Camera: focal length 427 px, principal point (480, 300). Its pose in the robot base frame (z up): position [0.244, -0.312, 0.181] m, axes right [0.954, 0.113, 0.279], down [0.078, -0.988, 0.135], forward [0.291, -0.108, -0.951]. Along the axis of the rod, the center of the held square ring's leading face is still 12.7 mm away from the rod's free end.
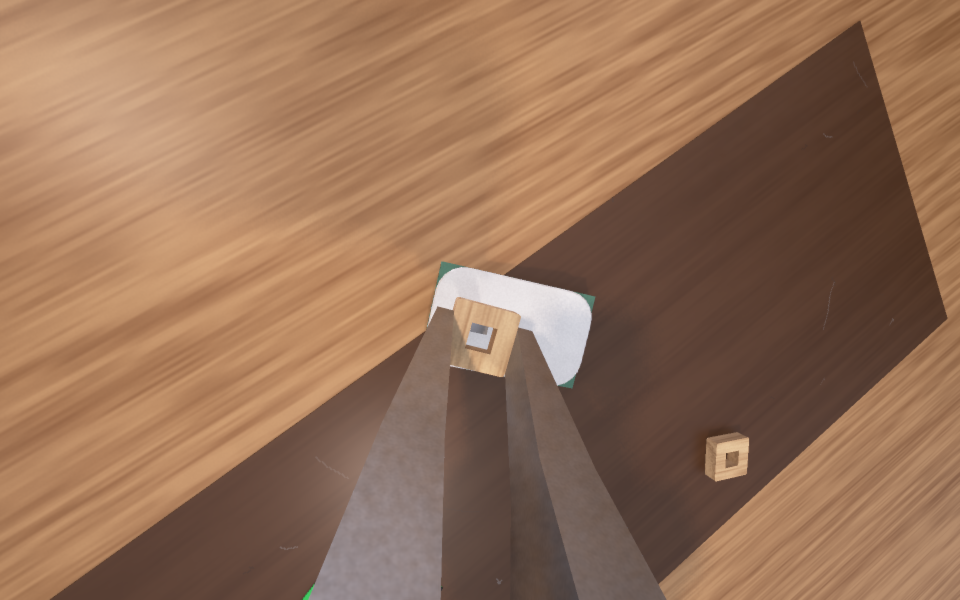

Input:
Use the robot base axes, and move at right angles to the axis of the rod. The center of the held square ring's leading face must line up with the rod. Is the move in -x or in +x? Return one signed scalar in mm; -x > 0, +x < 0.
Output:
-2.2

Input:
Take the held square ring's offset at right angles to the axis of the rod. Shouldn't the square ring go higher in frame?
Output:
Yes

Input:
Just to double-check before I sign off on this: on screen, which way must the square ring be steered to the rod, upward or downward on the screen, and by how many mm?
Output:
Upward, 1.3 mm

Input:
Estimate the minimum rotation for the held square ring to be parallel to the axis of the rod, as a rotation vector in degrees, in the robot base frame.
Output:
[0, 0, 0]

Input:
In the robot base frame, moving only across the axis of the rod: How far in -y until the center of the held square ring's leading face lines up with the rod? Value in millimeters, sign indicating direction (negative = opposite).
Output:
-1.6

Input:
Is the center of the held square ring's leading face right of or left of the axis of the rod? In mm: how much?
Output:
left, 2.4 mm

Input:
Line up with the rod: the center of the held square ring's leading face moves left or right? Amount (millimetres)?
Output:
right, 2.4 mm

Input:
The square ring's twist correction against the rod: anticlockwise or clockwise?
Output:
The twist correction is anticlockwise.

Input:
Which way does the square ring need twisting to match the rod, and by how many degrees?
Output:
Counterclockwise, 3°

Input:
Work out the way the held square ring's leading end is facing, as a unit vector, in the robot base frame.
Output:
[0.15, -0.02, -0.99]

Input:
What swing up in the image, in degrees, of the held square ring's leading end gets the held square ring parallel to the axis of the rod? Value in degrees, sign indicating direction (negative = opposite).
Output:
0

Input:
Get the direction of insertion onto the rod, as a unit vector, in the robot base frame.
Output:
[0.15, -0.02, -0.99]

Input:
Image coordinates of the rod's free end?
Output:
(480, 324)

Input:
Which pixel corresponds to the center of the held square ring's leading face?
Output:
(478, 334)

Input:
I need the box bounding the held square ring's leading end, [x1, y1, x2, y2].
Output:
[439, 295, 516, 371]

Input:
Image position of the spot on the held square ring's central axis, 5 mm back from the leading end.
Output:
(480, 337)

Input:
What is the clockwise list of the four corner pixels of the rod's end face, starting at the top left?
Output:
(473, 314), (490, 318), (486, 334), (469, 331)

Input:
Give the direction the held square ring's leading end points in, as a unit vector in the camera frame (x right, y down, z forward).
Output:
[-0.13, -0.10, 0.99]

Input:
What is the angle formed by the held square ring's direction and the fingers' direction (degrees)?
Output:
26 deg

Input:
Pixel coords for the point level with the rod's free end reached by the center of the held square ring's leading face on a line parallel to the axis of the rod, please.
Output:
(474, 328)
